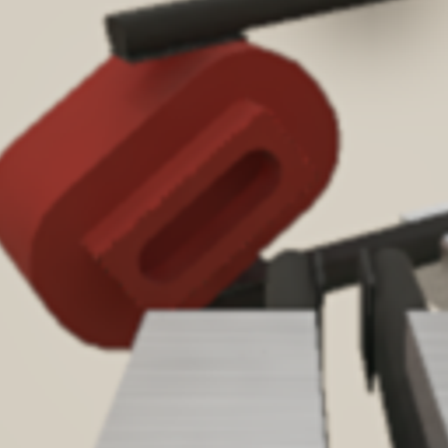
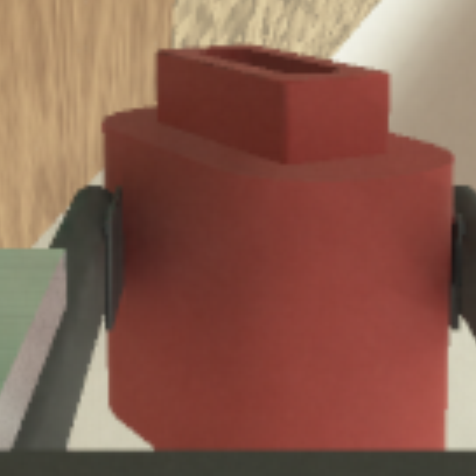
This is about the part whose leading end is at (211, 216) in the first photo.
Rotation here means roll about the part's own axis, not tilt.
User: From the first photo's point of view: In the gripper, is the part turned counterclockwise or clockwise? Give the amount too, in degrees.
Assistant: counterclockwise, 29 deg

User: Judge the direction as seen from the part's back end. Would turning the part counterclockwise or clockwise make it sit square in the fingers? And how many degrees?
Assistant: counterclockwise, 29 deg

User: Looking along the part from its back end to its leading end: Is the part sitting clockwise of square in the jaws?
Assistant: yes

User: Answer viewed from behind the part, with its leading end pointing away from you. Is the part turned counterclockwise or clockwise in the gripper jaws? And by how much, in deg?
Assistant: clockwise, 29 deg
